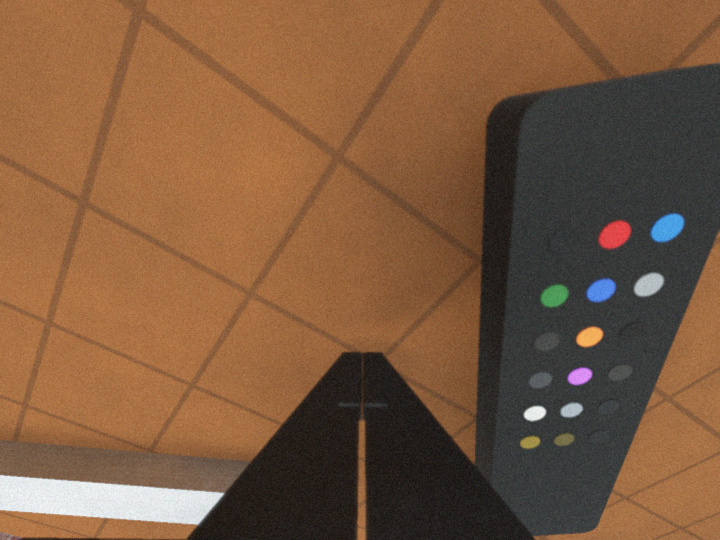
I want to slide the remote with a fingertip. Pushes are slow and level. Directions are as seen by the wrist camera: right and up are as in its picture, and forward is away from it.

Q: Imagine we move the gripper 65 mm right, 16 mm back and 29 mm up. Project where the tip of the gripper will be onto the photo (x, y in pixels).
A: [590, 272]

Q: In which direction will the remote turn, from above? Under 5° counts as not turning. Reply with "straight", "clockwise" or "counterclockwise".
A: clockwise

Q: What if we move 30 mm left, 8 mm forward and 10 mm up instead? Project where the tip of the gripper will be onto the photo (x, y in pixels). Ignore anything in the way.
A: [279, 325]
